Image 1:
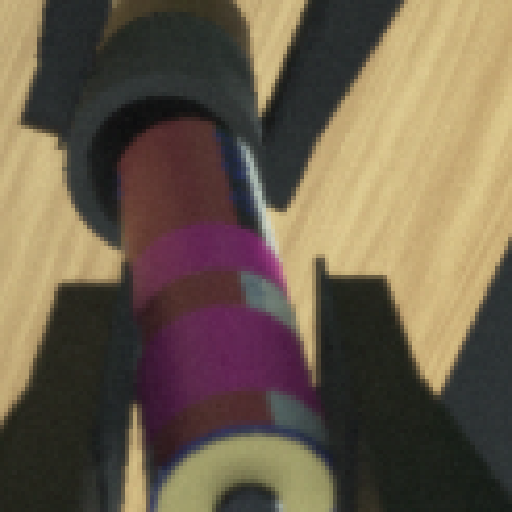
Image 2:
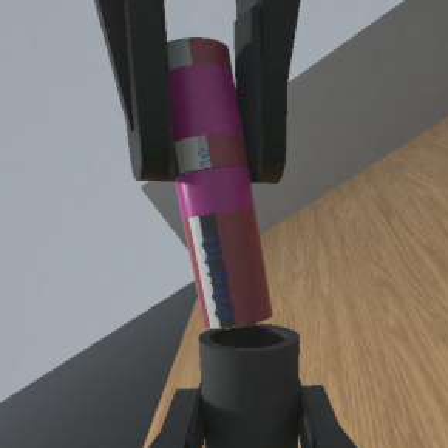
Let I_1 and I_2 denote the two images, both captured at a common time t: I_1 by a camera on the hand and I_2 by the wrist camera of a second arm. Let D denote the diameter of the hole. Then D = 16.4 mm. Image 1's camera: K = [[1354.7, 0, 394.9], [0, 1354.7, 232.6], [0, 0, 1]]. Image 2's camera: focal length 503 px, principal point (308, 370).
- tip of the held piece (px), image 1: (186, 179)
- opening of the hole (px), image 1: (165, 170)
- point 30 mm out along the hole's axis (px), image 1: (154, 282)
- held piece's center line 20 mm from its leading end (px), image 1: (205, 283)
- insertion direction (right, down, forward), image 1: [-0.12, -0.36, 0.92]
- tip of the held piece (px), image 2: (239, 322)
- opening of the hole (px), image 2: (249, 336)
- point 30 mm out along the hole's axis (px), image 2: (246, 184)
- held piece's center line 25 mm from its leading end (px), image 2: (215, 195)
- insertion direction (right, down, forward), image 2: [-0.02, 0.94, 0.34]
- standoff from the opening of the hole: 3.3 mm
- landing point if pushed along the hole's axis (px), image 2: (239, 337)
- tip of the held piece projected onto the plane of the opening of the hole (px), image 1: (186, 169)

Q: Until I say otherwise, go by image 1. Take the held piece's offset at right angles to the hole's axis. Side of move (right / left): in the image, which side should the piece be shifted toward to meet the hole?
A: Left

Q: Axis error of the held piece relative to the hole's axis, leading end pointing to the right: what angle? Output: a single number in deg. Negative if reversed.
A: -7

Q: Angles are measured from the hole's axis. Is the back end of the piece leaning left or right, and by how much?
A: Right, 7°

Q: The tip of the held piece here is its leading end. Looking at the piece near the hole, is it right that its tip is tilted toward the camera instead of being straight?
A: Yes

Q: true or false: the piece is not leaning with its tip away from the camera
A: true

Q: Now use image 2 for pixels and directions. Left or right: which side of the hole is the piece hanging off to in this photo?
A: left

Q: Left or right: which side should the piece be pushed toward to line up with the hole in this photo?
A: right
